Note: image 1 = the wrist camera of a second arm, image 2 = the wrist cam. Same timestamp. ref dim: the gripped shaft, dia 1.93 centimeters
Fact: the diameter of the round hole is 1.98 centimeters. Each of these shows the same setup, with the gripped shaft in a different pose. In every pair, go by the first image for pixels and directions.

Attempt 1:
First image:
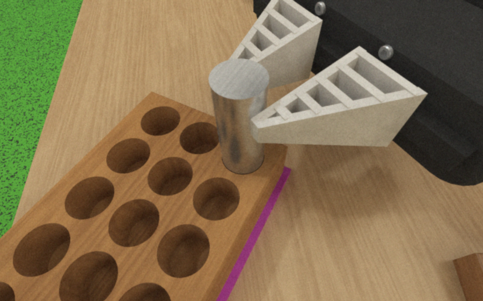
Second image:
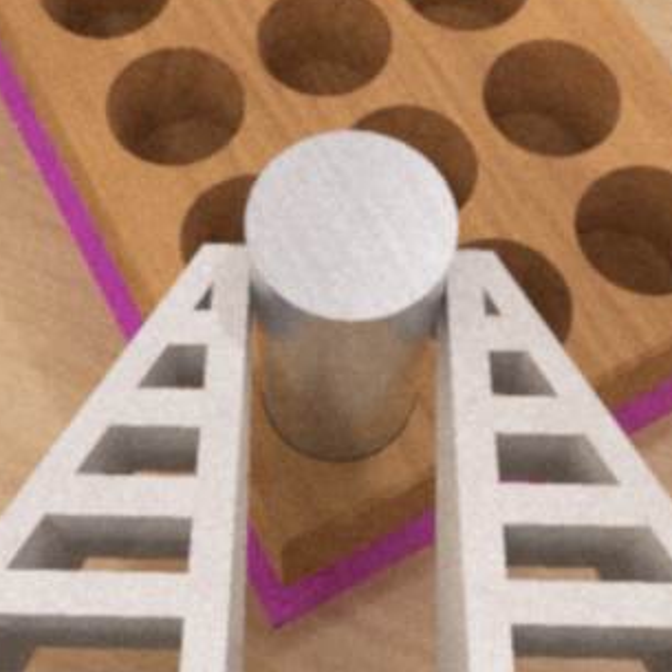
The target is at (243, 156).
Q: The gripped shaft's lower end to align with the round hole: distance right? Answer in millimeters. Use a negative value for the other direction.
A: 0.0
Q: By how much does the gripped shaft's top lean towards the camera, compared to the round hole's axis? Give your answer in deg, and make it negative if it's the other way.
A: 0
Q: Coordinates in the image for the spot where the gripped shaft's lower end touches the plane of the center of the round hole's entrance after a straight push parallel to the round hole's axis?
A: (243, 156)

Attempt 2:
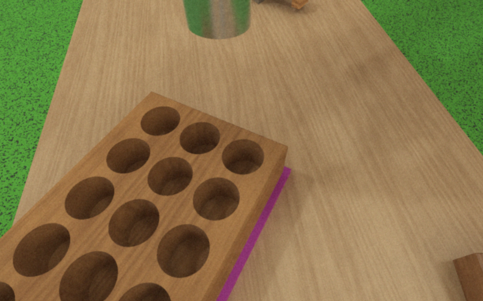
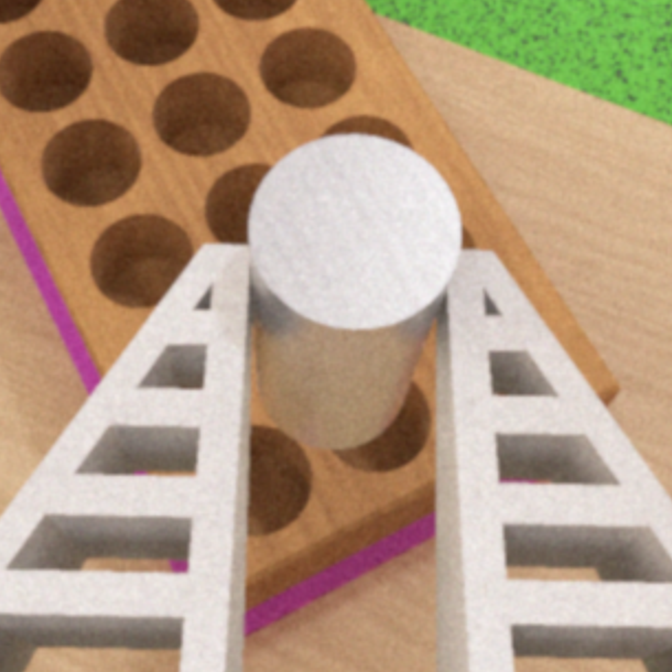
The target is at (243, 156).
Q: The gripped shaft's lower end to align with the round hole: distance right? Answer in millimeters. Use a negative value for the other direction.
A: 4.7
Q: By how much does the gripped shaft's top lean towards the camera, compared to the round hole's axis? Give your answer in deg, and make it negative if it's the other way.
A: -3
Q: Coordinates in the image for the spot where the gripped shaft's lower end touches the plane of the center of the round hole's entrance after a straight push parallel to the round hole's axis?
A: (231, 137)

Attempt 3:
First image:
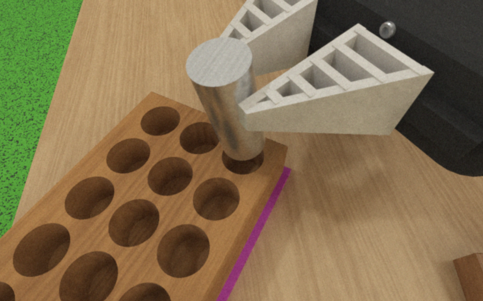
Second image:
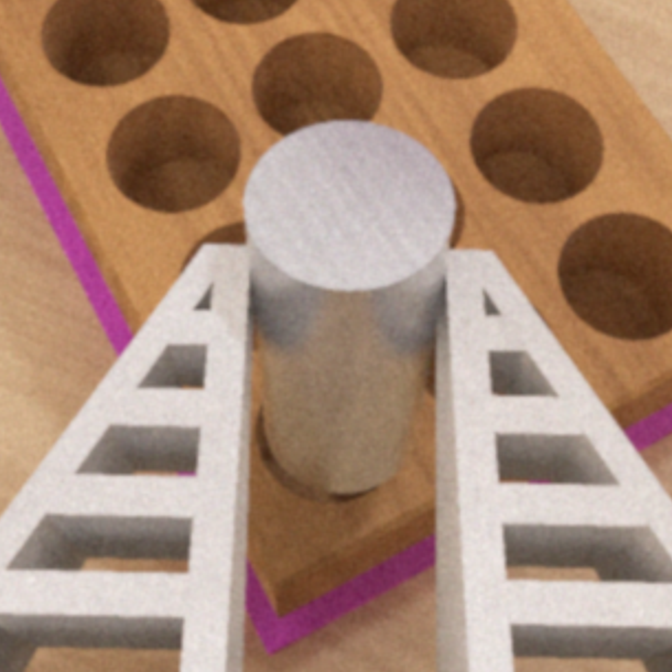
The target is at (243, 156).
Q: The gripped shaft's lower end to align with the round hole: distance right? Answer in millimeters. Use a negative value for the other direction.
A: -0.6
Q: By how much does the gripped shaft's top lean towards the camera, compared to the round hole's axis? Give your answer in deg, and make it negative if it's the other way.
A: 6
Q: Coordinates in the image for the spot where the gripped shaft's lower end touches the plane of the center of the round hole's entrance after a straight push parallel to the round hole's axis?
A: (244, 152)

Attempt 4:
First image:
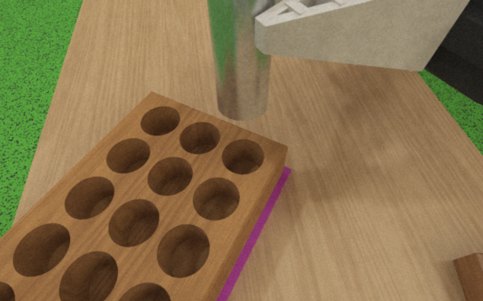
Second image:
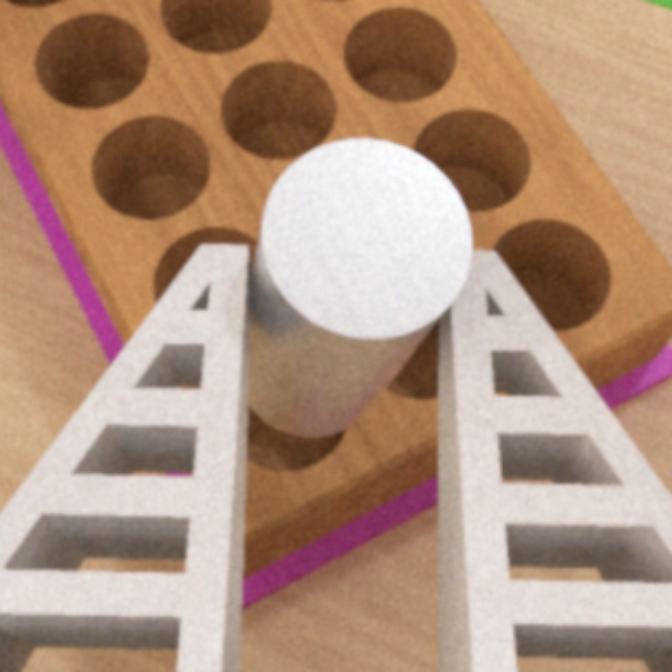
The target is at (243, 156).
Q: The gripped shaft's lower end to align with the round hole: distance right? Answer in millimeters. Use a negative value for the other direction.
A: -0.8
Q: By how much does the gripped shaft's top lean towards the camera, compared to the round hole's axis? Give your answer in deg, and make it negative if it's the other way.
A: -8
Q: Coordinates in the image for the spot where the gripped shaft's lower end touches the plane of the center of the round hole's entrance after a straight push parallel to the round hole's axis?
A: (244, 147)

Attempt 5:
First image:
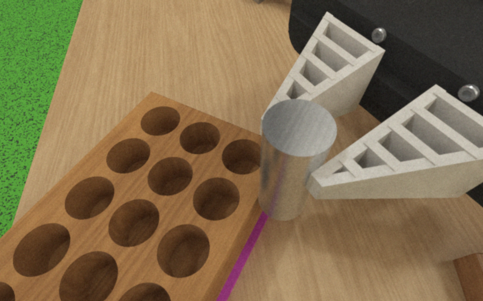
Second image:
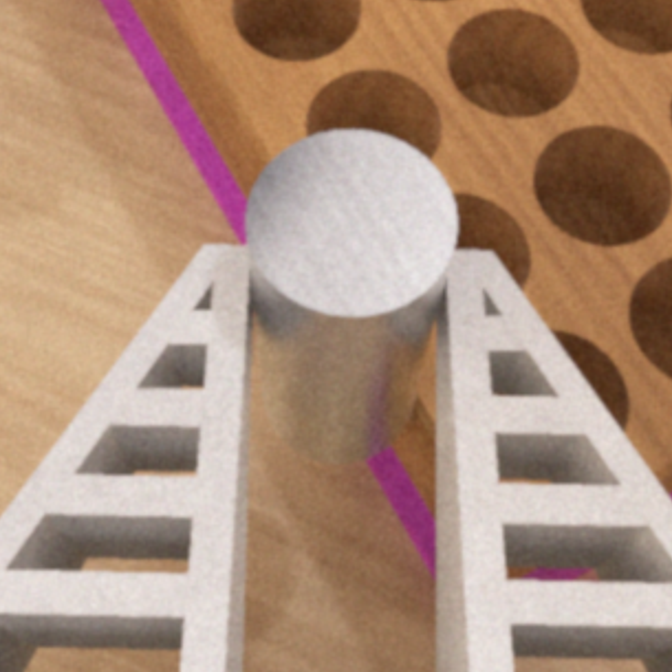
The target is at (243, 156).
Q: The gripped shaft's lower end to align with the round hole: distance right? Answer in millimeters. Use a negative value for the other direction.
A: -18.0
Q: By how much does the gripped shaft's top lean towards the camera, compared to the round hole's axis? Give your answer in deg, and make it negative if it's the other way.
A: 0
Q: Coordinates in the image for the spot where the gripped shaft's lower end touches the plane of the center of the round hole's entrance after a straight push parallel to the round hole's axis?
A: (281, 201)
